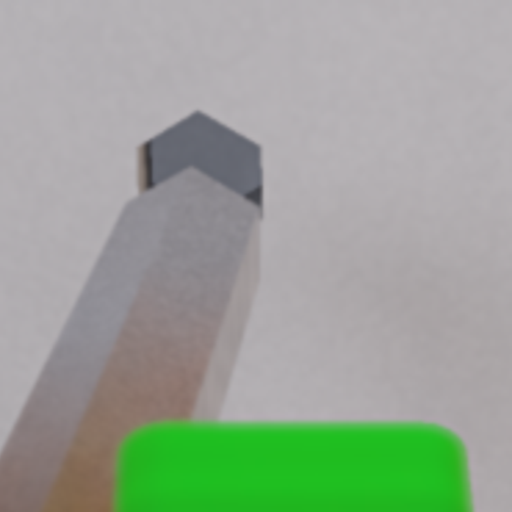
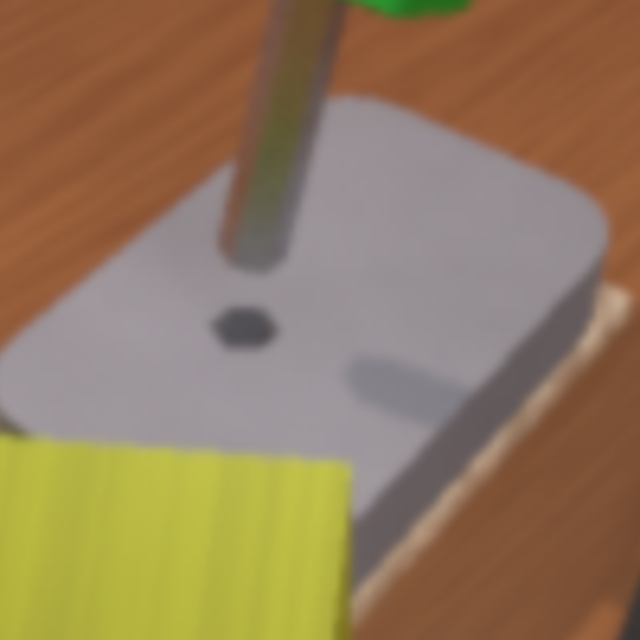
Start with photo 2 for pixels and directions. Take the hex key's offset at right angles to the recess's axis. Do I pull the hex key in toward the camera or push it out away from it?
Pull it in toward the camera, 1 mm.

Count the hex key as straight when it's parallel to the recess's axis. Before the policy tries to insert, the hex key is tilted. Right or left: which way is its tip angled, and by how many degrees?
Left, 8 degrees

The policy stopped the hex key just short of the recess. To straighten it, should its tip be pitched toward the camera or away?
Its tip should be pitched away from the camera.

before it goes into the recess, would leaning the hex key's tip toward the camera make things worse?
yes

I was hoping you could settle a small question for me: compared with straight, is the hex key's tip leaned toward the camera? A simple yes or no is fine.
Yes
